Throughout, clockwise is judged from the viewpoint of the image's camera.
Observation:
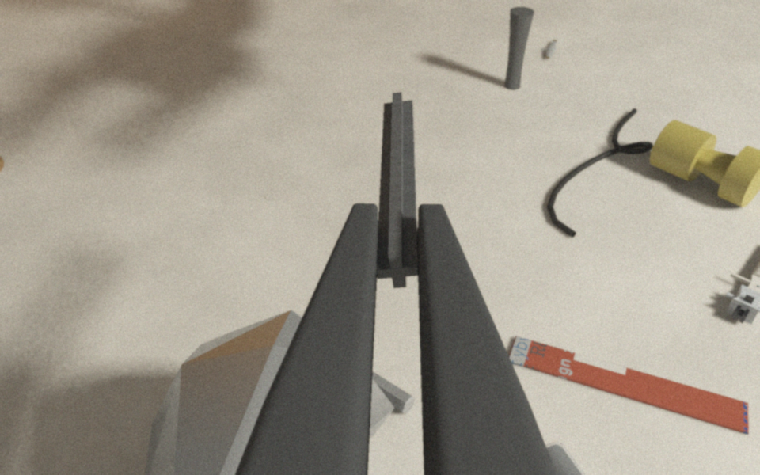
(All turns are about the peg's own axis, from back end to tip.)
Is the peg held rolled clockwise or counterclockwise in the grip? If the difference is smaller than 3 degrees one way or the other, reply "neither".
Counterclockwise
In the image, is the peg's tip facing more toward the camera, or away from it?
Away
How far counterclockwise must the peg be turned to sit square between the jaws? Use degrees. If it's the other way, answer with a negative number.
-7.2
